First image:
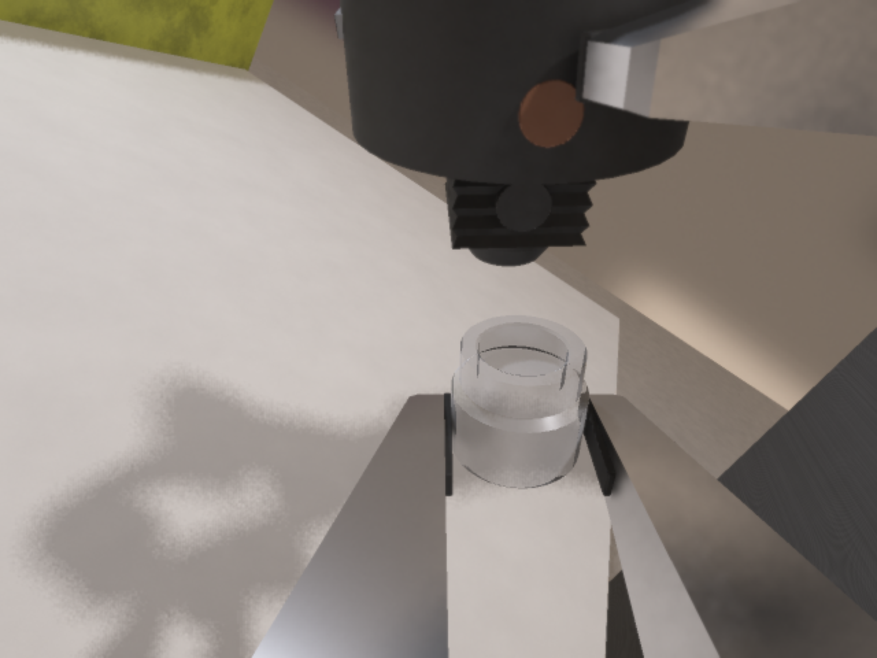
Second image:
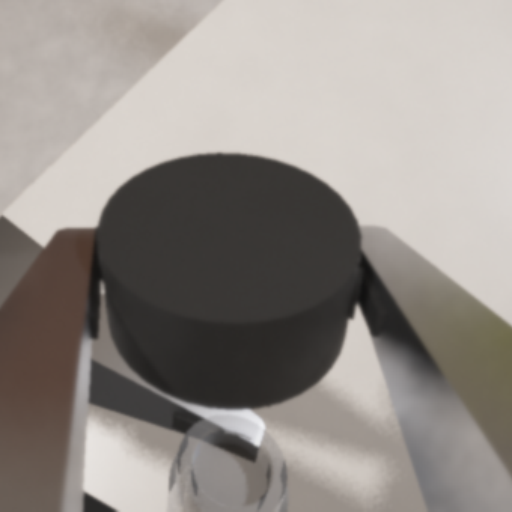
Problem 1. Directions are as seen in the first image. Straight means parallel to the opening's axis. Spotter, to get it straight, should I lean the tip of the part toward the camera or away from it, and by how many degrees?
Toward the camera, 4°
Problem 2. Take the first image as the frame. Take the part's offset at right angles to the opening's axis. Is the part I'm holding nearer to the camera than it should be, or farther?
It's nearer than it should be.
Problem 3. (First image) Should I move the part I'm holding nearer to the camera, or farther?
I should move it farther.
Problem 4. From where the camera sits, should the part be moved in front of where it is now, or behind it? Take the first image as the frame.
behind
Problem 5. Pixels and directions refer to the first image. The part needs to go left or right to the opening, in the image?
Right
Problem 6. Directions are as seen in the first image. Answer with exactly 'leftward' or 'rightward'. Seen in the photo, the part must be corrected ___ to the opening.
rightward
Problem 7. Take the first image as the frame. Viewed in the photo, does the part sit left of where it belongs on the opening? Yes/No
Yes
